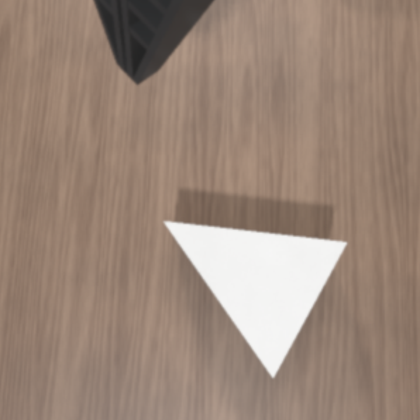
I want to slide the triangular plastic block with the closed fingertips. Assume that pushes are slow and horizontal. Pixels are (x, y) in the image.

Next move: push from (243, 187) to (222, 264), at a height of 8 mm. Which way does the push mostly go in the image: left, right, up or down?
down

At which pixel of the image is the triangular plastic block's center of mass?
(257, 279)

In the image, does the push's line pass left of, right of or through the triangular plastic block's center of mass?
Left of it

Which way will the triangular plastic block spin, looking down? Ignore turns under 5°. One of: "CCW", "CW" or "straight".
CCW
